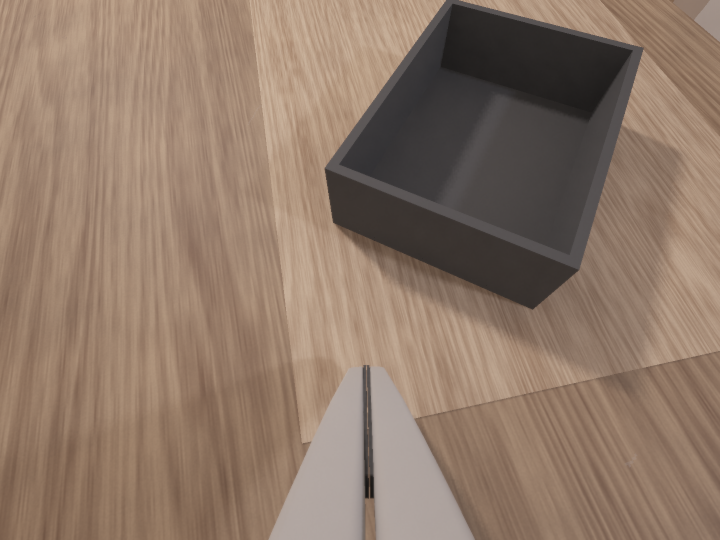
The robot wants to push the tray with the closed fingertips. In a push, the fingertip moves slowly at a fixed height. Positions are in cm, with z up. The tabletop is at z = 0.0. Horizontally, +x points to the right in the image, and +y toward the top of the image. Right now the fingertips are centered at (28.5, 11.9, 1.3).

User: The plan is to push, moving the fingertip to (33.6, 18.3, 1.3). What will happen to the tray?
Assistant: It slides, and turns counterclockwise by about 10° (seen from above).

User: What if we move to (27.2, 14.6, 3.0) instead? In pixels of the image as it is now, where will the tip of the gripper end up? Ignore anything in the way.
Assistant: (328, 281)

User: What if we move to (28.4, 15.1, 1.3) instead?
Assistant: (363, 288)
